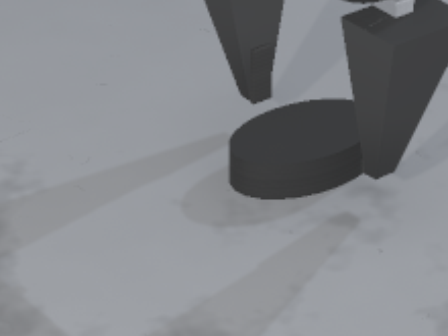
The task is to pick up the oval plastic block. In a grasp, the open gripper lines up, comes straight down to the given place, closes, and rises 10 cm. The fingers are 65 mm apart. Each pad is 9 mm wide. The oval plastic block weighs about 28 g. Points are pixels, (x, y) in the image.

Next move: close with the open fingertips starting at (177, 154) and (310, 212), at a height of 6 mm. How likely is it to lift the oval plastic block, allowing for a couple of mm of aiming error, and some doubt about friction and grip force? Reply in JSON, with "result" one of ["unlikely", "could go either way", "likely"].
{"result": "unlikely"}
